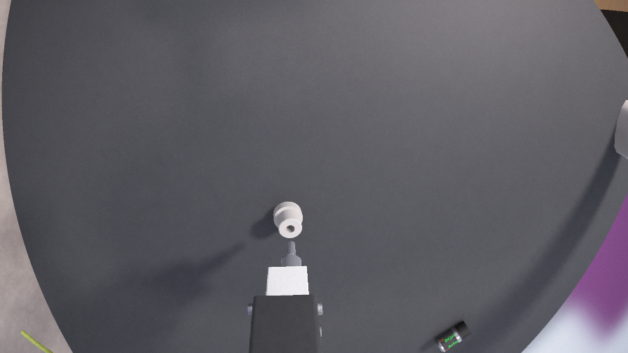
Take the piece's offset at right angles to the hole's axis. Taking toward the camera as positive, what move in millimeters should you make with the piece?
1.9 mm
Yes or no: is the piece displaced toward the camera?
No
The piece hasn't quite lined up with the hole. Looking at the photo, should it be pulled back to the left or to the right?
It should be pulled back to the right.
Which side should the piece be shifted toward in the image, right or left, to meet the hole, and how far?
Right, 1.0 mm
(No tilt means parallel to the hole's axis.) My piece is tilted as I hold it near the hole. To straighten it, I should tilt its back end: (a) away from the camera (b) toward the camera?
b
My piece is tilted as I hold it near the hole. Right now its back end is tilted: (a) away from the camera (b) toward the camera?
a
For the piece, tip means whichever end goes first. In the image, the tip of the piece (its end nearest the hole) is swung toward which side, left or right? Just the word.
right
